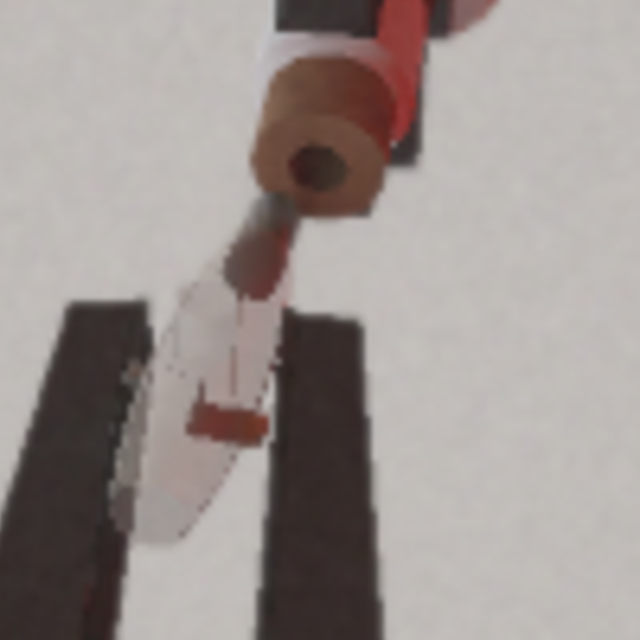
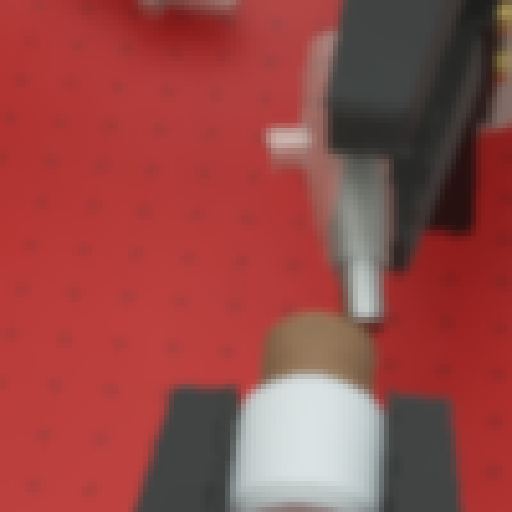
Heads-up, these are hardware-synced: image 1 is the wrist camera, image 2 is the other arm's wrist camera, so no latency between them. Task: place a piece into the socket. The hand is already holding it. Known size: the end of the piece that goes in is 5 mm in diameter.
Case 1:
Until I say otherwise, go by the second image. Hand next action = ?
Swing the piece's rear end 8.5° to the right and 4.3° further from the camera, pivoting on its tip. Move the piece 5 mm to the left and 4 mm further from the camera. Then guide it straight in.
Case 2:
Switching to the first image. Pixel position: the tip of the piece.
(278, 210)
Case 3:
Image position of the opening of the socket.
(318, 168)
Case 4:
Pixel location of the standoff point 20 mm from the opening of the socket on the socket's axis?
(286, 327)
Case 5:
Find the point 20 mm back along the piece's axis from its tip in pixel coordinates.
(223, 340)
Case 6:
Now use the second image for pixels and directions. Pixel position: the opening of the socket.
(319, 350)
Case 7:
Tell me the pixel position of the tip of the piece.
(365, 327)
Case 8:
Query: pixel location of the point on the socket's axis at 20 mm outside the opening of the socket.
(332, 218)
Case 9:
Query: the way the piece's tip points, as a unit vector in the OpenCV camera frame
[0.11, 0.84, -0.54]
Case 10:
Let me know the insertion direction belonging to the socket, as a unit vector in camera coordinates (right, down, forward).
[-0.04, 0.79, -0.61]
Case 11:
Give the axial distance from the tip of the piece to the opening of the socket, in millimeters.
0
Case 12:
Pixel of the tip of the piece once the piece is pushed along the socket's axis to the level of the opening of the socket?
(365, 331)
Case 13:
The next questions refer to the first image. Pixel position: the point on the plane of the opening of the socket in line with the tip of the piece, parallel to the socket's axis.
(278, 207)
